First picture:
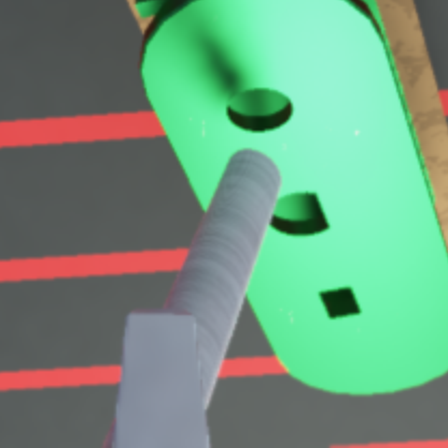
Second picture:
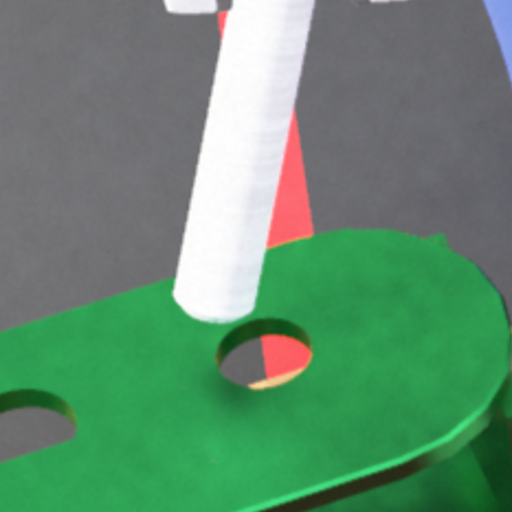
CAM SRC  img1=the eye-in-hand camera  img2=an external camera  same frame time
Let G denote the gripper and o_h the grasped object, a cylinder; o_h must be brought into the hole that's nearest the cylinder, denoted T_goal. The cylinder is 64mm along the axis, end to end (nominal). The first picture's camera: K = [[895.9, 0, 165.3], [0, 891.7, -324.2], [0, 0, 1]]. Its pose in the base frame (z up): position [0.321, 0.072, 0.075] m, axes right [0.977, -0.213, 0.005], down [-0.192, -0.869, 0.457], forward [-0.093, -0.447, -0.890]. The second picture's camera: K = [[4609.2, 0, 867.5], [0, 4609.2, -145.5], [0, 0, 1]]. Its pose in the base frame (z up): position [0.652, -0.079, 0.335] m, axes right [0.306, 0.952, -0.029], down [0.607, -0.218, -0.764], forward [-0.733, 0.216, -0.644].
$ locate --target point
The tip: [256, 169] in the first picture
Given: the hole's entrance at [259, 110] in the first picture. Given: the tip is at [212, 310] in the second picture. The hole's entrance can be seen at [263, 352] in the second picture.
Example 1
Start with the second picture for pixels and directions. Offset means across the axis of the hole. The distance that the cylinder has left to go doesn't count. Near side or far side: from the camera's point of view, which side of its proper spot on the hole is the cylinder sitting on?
Far side
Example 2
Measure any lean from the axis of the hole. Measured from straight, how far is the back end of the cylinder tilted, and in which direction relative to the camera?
20°, away from the camera
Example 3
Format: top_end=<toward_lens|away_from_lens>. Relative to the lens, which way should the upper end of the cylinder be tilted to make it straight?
top_end=toward_lens
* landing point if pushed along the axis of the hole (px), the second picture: [218, 350]
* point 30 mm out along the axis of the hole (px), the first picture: [285, 335]
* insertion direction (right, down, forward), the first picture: [-0.01, -0.46, 0.89]
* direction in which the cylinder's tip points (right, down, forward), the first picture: [0.35, -0.16, 0.92]
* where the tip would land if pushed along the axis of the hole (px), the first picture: [252, 131]
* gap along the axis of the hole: 6.0 mm
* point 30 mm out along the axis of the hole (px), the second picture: [229, 144]
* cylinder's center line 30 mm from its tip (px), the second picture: [264, 44]
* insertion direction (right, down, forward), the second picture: [0.03, 0.76, 0.64]
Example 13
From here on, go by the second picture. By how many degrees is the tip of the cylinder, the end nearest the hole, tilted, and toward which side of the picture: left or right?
19° to the left
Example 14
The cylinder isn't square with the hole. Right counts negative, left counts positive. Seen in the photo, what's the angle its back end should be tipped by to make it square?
19°
